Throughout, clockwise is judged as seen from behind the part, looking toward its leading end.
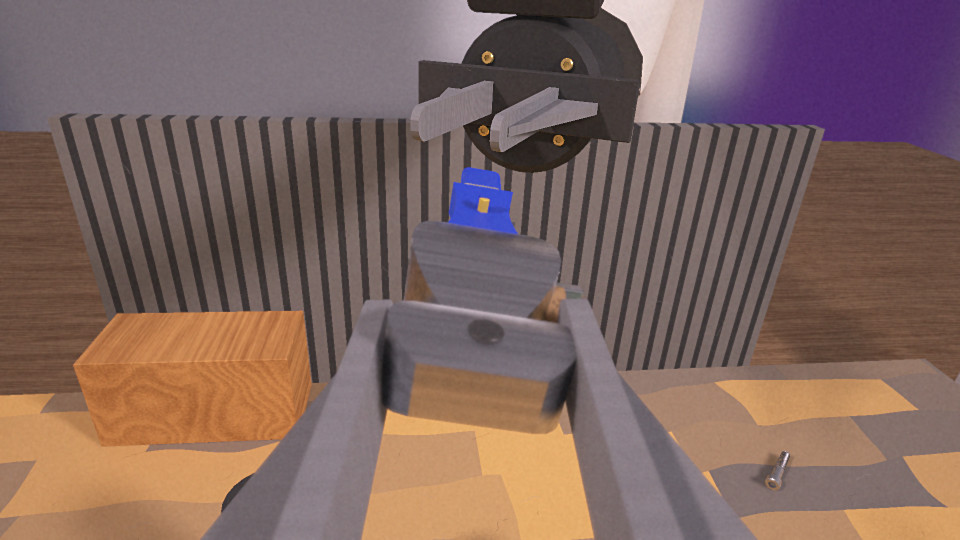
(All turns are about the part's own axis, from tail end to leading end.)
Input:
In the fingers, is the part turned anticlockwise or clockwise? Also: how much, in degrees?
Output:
10° clockwise
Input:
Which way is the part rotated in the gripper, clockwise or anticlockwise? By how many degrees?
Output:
10° clockwise
